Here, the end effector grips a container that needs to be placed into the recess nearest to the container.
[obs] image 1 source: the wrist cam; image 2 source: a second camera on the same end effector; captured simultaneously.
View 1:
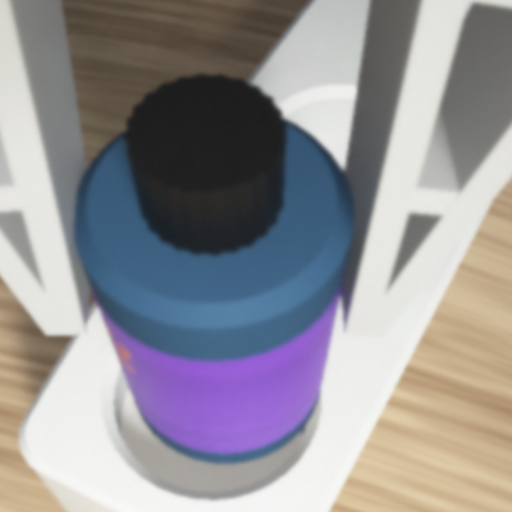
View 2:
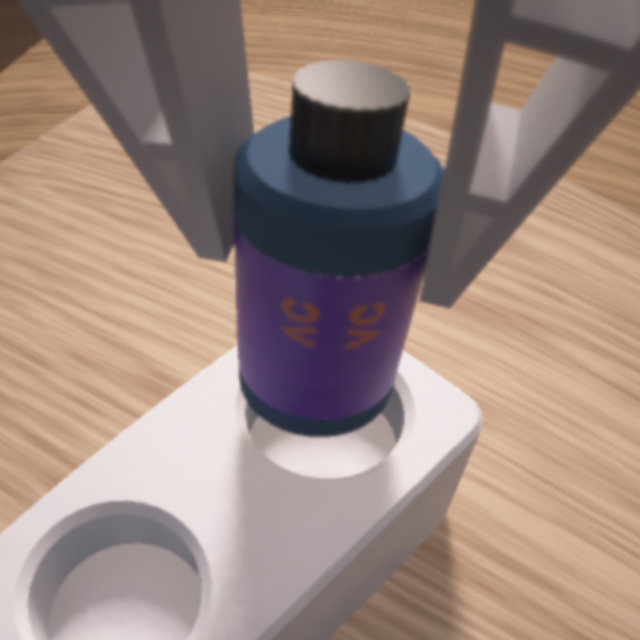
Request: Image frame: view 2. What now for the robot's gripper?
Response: Swing the container's upper end 2° left, pivoting on its lower end. Shift the container 2.4 mm right. Then guide it straight in.
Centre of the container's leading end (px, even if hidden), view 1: (226, 378)
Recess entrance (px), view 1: (211, 394)
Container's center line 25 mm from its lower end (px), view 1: (221, 311)
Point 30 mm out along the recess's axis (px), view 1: (210, 321)
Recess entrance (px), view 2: (325, 404)
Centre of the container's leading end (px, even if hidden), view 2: (315, 380)
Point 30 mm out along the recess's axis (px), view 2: (333, 300)
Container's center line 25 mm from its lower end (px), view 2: (325, 291)
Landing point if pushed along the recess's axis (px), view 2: (314, 402)
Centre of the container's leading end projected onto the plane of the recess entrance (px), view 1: (225, 393)
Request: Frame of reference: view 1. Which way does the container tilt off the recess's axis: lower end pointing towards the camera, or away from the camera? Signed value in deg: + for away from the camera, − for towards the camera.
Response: -1
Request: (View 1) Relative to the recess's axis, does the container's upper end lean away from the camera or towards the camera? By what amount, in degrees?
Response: 1° away
